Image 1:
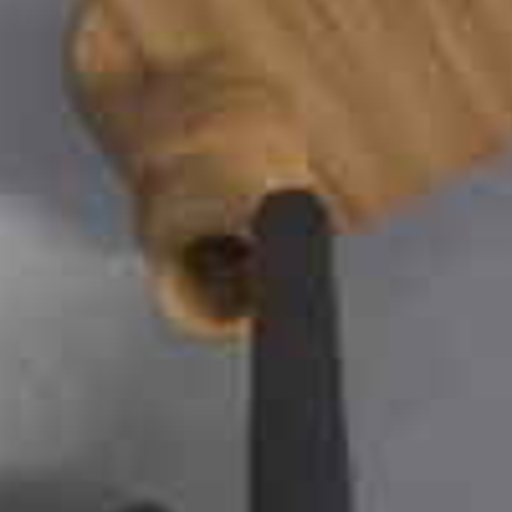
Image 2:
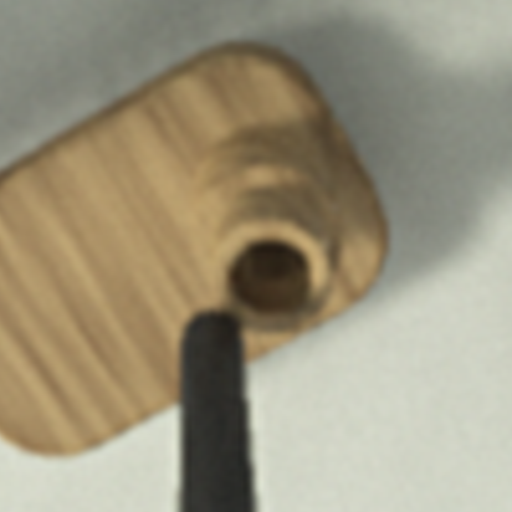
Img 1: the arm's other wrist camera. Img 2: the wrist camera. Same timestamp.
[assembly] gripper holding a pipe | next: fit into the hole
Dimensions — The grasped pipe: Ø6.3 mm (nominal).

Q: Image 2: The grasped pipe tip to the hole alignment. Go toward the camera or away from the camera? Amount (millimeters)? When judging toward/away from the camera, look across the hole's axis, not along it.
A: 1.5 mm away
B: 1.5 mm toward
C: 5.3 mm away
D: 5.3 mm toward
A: D

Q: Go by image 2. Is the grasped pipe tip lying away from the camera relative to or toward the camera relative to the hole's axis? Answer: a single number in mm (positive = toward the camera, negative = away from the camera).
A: -5.3
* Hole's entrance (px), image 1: (220, 281)
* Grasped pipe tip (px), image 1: (291, 222)
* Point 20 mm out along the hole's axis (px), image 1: (217, 397)
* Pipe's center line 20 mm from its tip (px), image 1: (295, 326)
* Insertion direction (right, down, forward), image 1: [-0.03, -0.46, 0.89]
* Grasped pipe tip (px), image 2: (212, 338)
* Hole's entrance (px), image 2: (272, 279)
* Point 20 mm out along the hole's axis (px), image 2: (280, 348)
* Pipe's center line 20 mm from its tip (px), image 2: (215, 421)
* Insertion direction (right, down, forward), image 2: [-0.01, -0.40, 0.91]
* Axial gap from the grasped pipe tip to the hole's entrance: 1.2 mm
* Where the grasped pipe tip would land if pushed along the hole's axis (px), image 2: (212, 334)
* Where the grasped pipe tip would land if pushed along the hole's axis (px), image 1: (291, 216)

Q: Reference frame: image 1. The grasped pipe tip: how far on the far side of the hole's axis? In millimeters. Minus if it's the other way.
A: -5.7

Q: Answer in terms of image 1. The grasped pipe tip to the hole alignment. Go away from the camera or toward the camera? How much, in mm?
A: 5.7 mm away
